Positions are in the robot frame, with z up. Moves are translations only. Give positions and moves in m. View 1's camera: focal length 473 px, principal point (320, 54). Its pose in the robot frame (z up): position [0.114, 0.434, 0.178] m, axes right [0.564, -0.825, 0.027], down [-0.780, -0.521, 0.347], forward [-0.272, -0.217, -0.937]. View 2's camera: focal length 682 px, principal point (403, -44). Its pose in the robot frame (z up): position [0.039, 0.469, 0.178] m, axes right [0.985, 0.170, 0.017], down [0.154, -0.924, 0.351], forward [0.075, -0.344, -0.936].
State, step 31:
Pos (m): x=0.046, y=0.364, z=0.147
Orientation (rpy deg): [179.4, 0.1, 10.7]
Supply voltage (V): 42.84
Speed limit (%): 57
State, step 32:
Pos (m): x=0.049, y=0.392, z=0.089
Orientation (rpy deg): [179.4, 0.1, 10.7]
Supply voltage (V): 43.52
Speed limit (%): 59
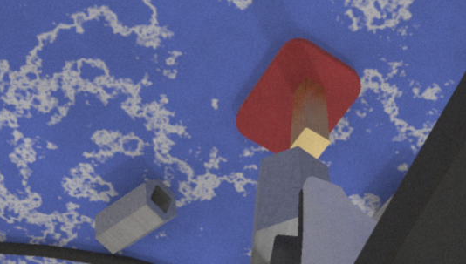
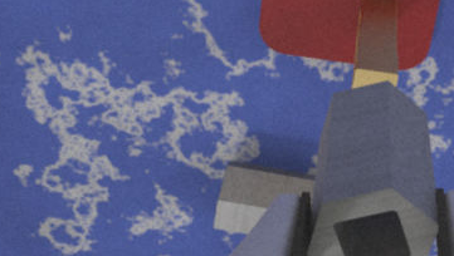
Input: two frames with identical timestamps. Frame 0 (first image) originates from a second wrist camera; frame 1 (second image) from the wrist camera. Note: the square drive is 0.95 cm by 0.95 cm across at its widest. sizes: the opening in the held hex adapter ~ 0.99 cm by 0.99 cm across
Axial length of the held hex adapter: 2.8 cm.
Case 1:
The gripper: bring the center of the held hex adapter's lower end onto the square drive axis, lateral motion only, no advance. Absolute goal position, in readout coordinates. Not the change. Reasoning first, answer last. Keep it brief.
Now at x=0.049, y=0.392, z=0.089
Move by x=0.001, y=-0.006, z=0.000
x: 0.049 + 0.001 = 0.050
y: 0.392 - 0.006 = 0.386
z: 0.089 + 0.000 = 0.089
=> x=0.050, y=0.386, z=0.089
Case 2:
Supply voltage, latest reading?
43.52 V
